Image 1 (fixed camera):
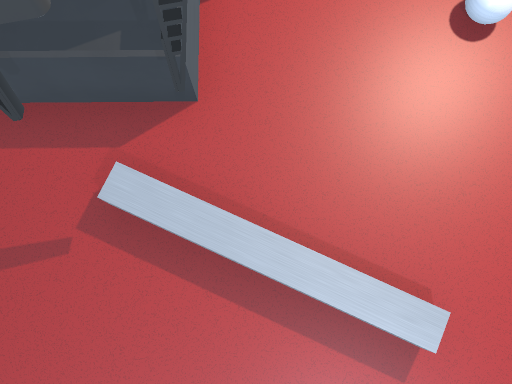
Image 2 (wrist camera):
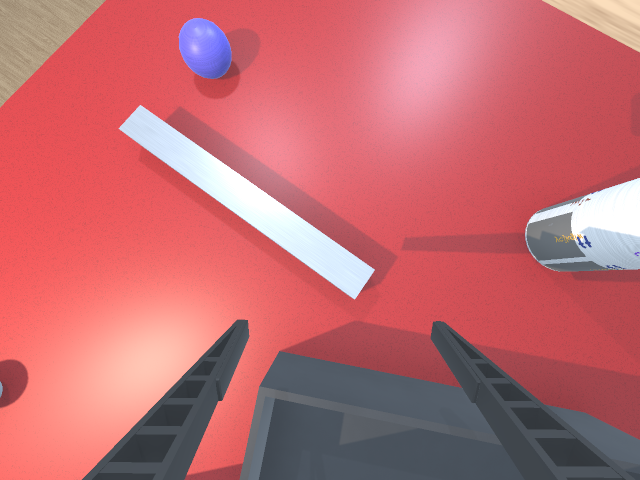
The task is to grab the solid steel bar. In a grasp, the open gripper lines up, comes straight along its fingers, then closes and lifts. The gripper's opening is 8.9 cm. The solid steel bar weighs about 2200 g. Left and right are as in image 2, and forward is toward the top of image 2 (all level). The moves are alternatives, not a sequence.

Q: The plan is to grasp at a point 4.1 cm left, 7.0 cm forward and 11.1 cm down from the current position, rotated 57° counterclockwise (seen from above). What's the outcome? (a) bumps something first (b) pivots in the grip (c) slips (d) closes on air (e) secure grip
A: b

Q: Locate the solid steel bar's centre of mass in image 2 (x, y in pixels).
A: (245, 201)

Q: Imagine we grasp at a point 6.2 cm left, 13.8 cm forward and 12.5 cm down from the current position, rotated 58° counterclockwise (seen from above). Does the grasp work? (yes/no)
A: no

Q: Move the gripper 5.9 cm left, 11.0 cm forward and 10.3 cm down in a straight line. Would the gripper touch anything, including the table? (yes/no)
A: yes

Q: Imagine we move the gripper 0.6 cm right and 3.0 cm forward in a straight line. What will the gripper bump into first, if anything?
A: Nothing

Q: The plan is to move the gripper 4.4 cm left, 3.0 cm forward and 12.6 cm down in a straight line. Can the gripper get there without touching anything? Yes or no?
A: No
